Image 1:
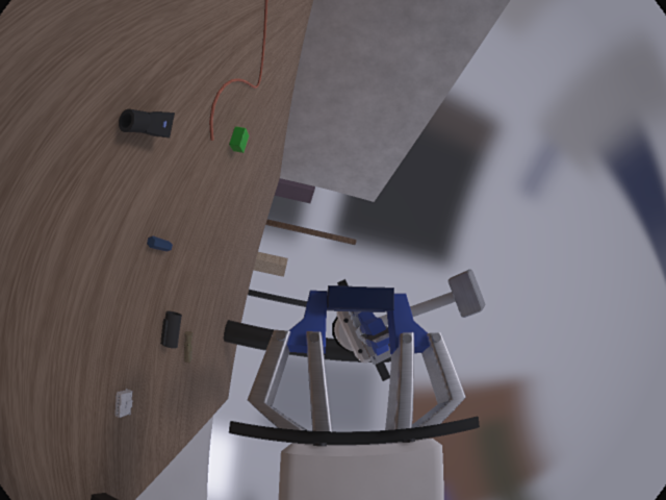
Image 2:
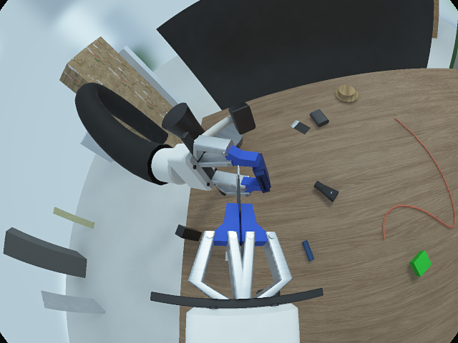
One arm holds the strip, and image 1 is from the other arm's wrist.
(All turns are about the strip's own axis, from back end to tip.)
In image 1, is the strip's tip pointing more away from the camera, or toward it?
Toward

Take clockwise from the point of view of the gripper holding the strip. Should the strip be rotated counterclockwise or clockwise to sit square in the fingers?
Clockwise
